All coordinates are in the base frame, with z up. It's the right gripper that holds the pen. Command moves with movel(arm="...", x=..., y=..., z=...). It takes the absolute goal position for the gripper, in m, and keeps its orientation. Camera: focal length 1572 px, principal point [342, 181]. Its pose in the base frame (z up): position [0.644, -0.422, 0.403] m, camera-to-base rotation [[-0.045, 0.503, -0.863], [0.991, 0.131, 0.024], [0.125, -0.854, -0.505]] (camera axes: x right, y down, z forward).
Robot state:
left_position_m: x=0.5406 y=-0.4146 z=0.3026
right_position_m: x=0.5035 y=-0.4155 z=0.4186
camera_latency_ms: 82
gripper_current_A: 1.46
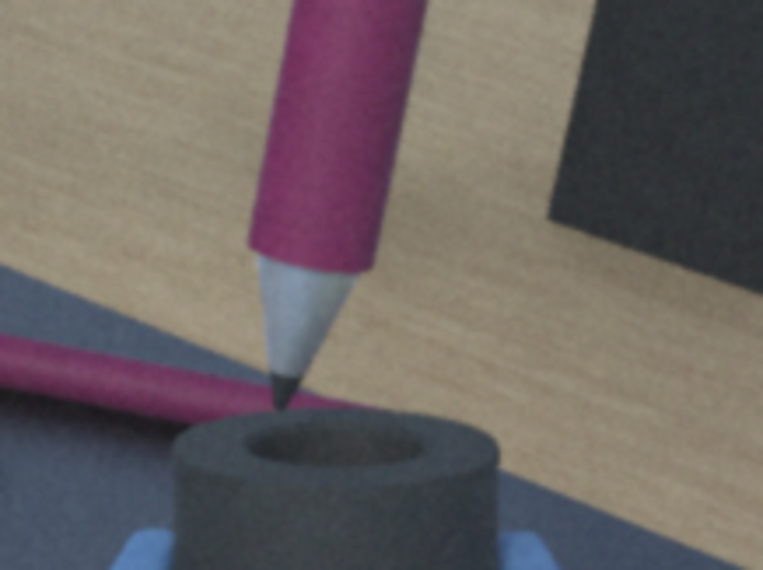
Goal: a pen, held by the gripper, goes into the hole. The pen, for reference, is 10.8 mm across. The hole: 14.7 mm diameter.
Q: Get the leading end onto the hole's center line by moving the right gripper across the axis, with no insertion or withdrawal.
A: movel(arm="right", x=0.5047, y=-0.4107, z=0.4199)

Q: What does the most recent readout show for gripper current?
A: 1.46 A
